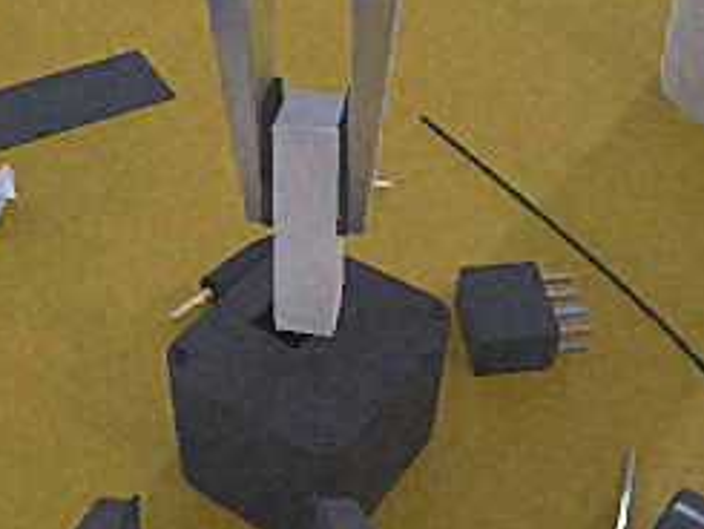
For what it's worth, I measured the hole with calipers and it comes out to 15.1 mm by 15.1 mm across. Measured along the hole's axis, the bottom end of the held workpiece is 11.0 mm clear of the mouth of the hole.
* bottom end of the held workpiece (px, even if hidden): (309, 314)
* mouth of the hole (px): (290, 317)
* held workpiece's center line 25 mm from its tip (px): (310, 239)
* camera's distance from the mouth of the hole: 26.5 cm
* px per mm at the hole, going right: 3.8
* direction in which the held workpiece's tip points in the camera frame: [0.03, 0.82, 0.57]
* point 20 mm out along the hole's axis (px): (290, 262)
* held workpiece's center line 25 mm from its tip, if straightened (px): (310, 239)
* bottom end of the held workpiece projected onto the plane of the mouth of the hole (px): (308, 344)
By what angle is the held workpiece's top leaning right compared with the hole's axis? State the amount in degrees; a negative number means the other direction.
0.1
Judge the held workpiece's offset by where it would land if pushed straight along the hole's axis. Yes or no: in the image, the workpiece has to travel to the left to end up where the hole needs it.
Yes
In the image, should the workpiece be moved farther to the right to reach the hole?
No
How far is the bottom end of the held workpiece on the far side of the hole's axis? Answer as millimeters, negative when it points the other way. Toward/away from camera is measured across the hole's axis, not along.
-9.5
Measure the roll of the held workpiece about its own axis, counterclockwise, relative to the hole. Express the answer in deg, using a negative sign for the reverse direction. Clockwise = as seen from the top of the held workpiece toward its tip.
24.5
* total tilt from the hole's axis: 0.3°
